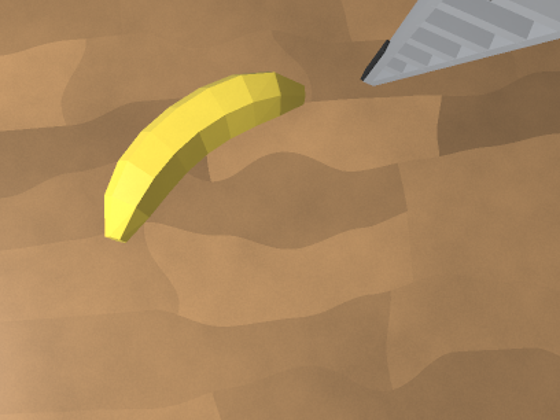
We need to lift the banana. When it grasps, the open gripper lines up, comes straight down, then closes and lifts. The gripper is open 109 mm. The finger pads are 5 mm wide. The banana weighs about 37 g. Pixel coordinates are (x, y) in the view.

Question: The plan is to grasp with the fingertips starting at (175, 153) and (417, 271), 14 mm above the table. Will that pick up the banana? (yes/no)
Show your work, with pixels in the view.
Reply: Way in: a finger hits the banana at (175, 140).
Answer: no
